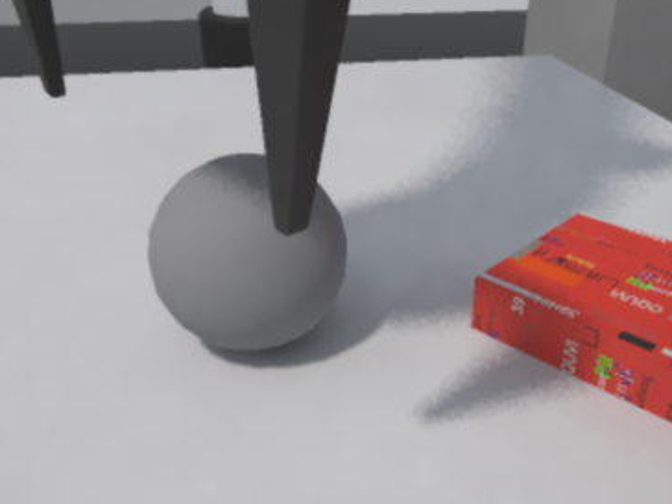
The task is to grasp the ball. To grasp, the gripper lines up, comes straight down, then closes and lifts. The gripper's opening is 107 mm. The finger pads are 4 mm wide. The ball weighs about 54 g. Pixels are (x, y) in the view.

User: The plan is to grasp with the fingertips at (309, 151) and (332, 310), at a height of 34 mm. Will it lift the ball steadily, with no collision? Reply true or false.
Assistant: false
